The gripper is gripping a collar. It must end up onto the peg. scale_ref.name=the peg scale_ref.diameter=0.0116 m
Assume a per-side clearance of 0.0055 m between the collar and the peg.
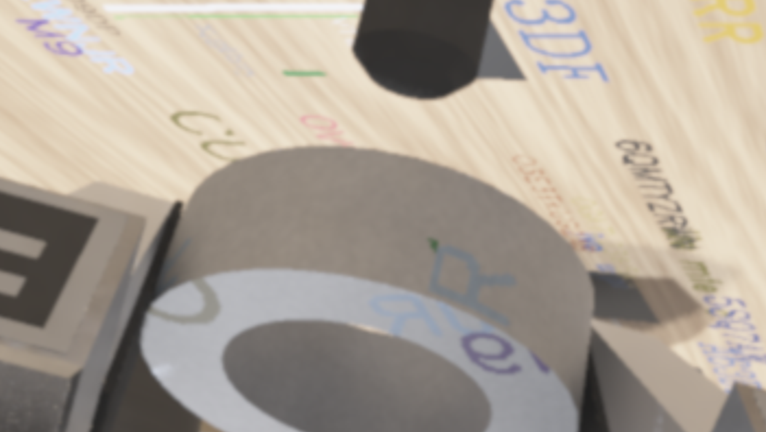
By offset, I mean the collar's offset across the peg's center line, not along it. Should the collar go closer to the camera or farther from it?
Closer
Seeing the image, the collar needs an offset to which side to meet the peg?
The left
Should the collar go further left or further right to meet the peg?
left
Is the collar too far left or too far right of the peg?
right
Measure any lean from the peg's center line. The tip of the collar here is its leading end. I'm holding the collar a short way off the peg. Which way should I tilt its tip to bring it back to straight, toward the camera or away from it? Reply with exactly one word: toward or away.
toward
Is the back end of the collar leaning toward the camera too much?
Yes
